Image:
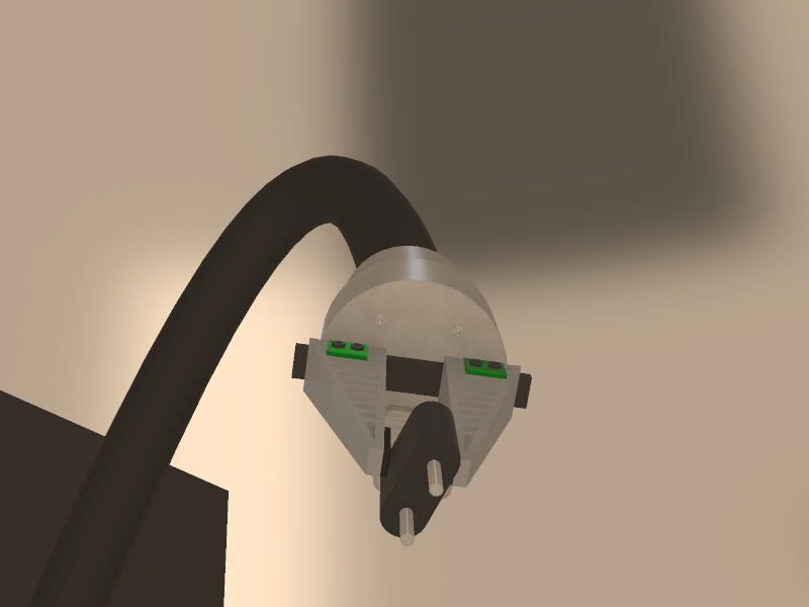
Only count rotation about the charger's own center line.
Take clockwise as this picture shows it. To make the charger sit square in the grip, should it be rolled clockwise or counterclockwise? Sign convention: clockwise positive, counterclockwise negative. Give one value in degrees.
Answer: -19.7
